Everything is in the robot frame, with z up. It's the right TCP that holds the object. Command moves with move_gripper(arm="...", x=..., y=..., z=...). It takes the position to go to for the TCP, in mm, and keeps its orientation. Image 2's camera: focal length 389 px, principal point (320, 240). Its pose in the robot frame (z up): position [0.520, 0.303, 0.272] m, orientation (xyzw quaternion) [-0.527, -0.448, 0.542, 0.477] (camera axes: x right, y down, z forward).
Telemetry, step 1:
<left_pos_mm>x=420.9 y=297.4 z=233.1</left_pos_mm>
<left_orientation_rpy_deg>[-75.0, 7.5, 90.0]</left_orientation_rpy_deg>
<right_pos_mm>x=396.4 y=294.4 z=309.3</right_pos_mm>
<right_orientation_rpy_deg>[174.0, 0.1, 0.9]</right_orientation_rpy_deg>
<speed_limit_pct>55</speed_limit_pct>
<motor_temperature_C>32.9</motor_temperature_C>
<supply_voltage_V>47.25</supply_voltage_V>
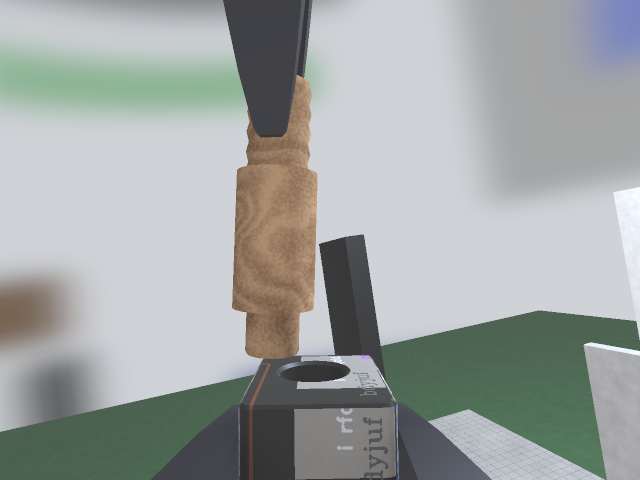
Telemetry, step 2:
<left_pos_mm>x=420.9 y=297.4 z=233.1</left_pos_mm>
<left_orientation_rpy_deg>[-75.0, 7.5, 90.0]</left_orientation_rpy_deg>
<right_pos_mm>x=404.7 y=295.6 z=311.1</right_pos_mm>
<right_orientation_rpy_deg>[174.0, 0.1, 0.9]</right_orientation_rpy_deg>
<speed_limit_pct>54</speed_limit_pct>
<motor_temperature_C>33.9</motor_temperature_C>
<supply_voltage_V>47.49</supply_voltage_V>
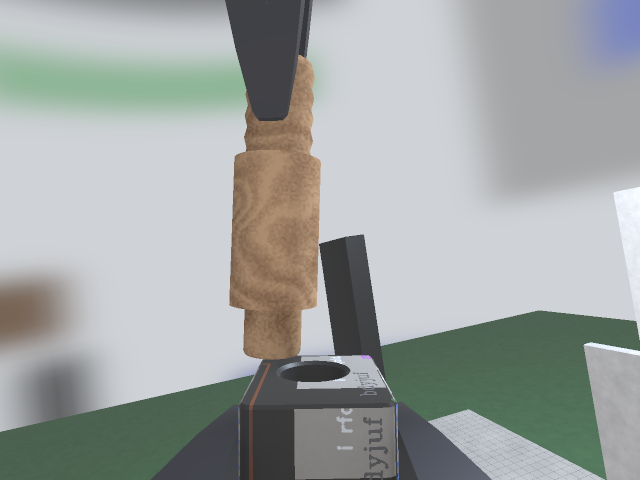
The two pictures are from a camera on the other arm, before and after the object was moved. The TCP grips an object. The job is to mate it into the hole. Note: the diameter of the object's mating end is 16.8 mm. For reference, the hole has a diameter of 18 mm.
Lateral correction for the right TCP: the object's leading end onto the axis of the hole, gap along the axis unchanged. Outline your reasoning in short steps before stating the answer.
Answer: Now at x=404.7 y=295.6 z=311.1
Move by x=10.9 y=12.1 z=-1.6
x: 404.7 + 10.9 = 415.6
y: 295.6 + 12.1 = 307.7
z: 311.1 - 1.6 = 309.5
=> move_gripper(arm="right", x=415.6, y=307.7, z=309.5)
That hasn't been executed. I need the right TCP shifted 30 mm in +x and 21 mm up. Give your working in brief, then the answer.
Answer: Now at x=404.7 y=295.6 z=311.1
Move by x=30.0 y=0.0 z=21.0
x: 404.7 + 30.0 = 434.7
y: 295.6 + 0.0 = 295.6
z: 311.1 + 21.0 = 332.1
=> move_gripper(arm="right", x=434.7, y=295.6, z=332.1)
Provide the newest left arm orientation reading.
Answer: [-75.0, 7.5, 90.0]
